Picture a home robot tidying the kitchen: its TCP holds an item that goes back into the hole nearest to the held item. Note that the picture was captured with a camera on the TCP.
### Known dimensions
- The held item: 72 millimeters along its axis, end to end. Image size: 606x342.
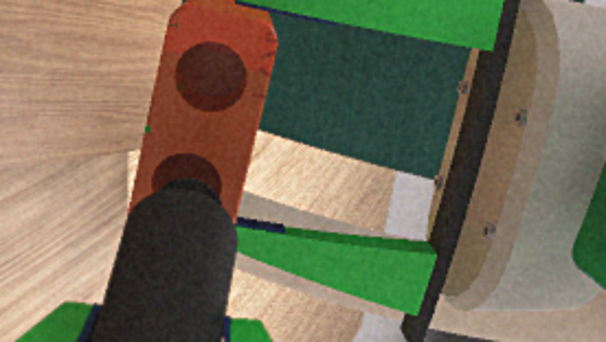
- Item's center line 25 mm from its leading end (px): (177, 253)
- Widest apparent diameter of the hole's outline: 71 px
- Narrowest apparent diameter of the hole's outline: 63 px
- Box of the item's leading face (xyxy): [156, 179, 219, 235]
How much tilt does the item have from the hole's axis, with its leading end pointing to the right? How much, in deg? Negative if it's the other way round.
-0.1
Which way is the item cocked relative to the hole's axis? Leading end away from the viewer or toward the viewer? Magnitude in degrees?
0.0°
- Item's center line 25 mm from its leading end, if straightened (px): (177, 253)
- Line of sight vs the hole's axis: 20.8°
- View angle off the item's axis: 22.7°
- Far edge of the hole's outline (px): (178, 215)
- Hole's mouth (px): (186, 185)
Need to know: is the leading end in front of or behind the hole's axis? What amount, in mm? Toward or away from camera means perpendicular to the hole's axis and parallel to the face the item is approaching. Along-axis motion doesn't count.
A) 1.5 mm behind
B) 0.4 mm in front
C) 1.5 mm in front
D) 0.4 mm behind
A
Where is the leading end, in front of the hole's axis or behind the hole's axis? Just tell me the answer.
Behind
